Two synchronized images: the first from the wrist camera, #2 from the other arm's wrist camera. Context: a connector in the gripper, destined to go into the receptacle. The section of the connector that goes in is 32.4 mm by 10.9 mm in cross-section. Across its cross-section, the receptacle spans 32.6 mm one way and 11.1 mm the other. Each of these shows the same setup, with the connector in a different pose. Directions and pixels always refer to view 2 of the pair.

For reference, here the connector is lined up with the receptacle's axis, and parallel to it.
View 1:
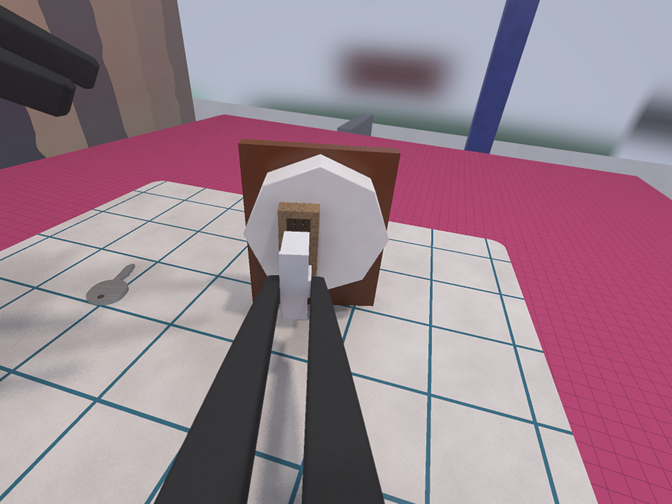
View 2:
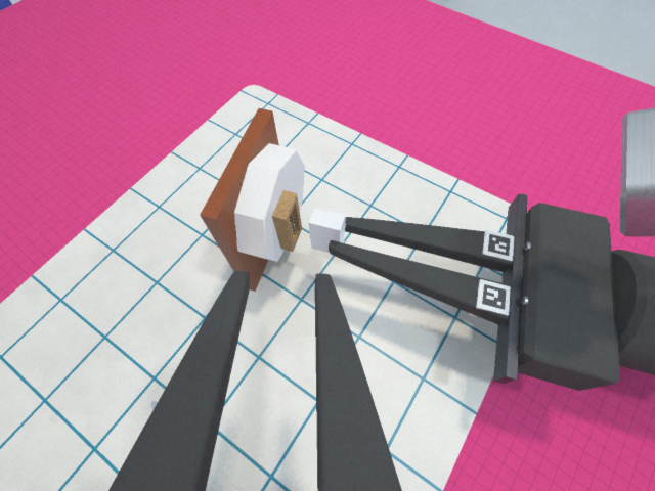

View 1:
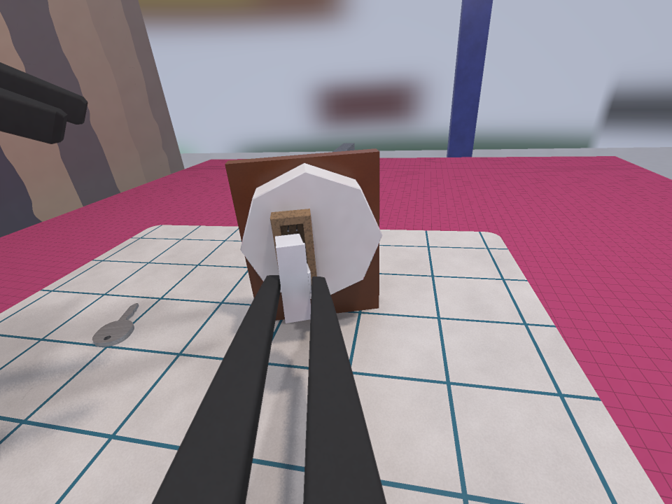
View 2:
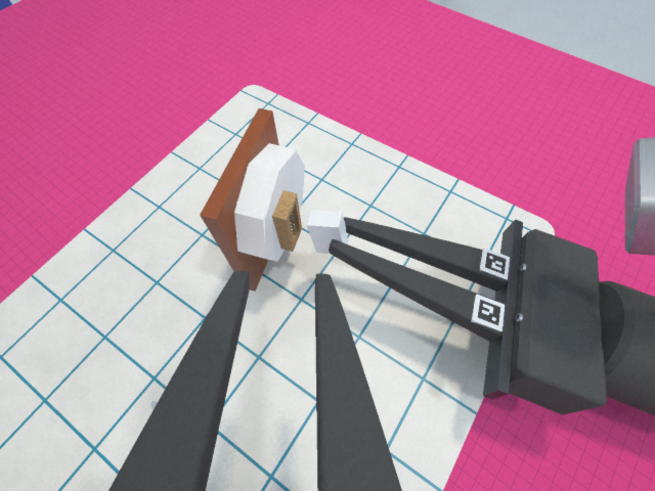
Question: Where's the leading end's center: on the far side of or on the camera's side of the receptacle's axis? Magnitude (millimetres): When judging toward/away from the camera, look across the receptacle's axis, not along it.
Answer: camera's side, 1 mm

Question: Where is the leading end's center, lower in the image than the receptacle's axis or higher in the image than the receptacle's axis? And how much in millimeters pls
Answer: lower, 2 mm

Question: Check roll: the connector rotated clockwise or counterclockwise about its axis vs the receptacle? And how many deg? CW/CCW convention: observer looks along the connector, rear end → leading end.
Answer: clockwise, 1°

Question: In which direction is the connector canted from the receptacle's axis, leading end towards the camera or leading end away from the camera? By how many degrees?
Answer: away, 4°

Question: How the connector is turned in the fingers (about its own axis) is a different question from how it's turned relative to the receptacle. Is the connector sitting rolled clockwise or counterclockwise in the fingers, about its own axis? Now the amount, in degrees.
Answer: counterclockwise, 7°
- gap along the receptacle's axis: 13 mm

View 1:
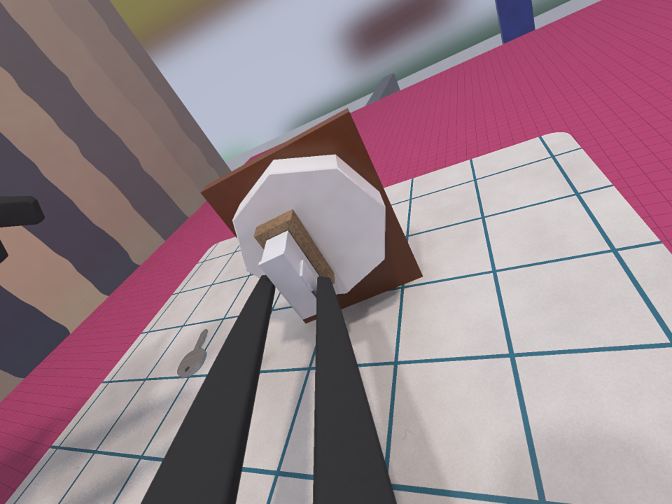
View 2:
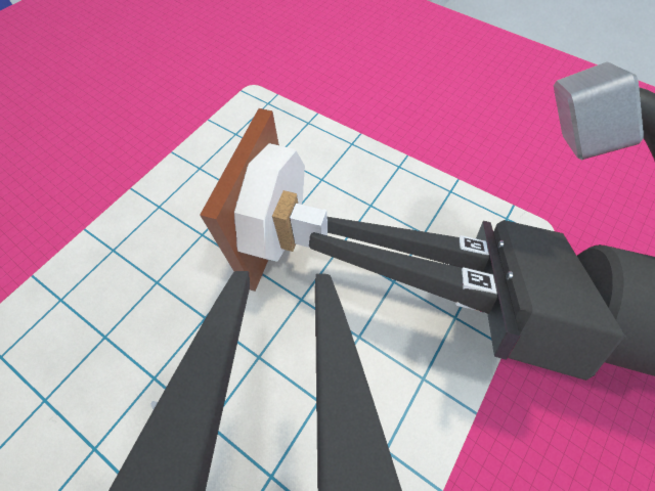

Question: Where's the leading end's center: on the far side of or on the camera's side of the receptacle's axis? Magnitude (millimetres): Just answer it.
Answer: 0 mm

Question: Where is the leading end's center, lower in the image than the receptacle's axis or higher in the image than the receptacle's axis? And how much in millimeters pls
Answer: 0 mm

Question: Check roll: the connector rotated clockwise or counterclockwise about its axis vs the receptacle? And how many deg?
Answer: 0°

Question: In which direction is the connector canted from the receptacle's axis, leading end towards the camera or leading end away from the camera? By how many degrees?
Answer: 0°

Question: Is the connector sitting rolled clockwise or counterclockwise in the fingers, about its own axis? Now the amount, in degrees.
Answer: counterclockwise, 31°
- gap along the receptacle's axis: 0 mm

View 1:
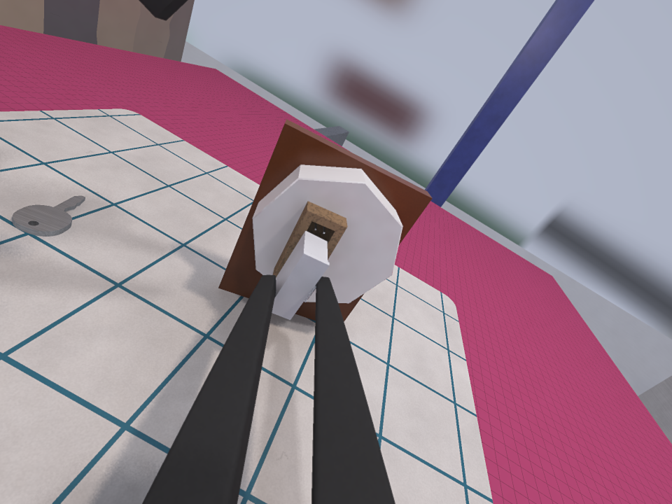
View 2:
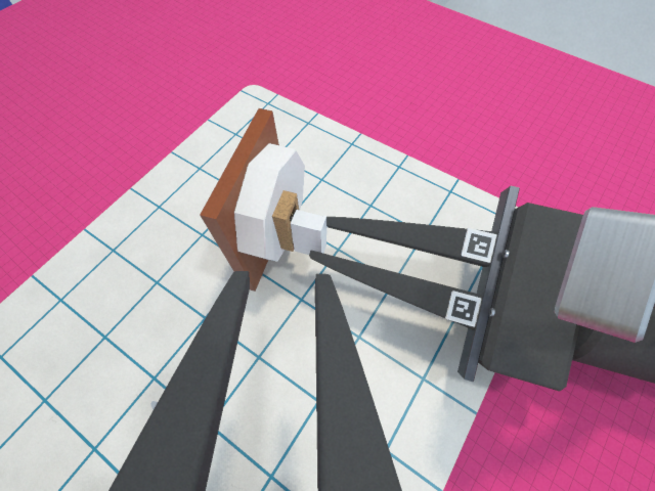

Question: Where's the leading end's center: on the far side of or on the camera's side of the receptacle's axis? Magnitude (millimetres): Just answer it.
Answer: far side, 4 mm

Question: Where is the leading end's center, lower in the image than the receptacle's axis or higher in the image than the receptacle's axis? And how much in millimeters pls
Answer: lower, 4 mm

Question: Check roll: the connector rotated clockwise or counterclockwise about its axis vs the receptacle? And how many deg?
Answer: clockwise, 4°

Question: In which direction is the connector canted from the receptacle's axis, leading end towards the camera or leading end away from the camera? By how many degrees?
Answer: 0°

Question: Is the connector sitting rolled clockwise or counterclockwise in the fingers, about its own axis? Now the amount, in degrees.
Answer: clockwise, 27°
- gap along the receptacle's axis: 0 mm
